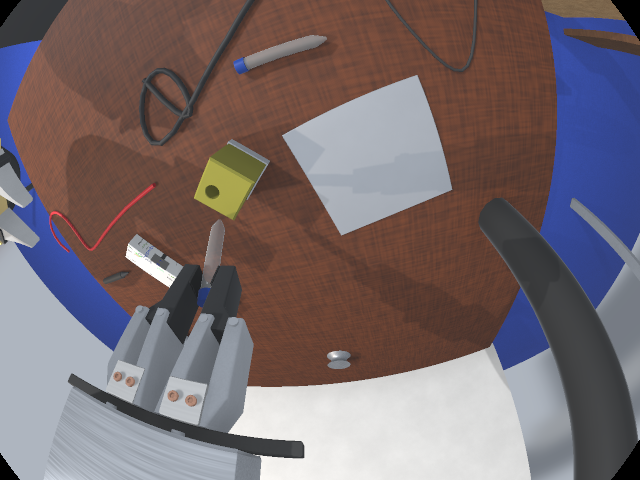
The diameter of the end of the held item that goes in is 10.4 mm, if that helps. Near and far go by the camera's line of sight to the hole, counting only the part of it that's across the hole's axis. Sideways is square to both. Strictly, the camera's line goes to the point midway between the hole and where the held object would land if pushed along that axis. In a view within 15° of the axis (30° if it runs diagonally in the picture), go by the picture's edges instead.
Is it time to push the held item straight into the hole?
Not yet. Swing the held item's rear end 15.4° left, pivoting on its leading end. Shift the held item 0.0174 m left and 0.0135 m to the near side. Then slide it straight in.
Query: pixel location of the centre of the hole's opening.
[212, 192]
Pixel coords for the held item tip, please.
[219, 220]
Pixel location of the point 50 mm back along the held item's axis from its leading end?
[210, 276]
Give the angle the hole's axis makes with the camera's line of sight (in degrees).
35.5°
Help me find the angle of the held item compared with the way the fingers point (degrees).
16.4°
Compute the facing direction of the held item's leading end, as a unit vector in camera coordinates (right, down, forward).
[-0.14, -0.75, 0.65]
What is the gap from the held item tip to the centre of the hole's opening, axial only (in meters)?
0.0037 m
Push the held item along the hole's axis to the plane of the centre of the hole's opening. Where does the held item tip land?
[221, 217]
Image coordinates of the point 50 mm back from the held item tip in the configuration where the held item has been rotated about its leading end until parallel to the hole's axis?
[193, 265]
